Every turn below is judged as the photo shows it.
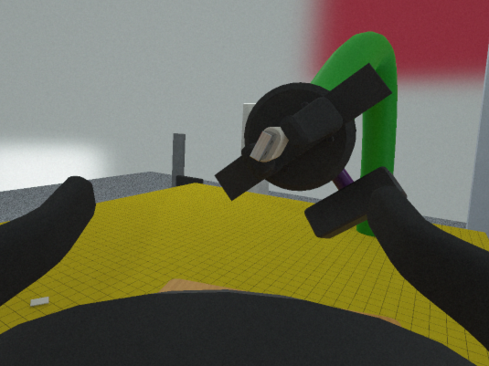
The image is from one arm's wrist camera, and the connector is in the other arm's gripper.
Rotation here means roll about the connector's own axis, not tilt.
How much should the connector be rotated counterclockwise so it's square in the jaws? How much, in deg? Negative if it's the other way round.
-27
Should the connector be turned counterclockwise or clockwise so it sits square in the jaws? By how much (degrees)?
clockwise, 27°
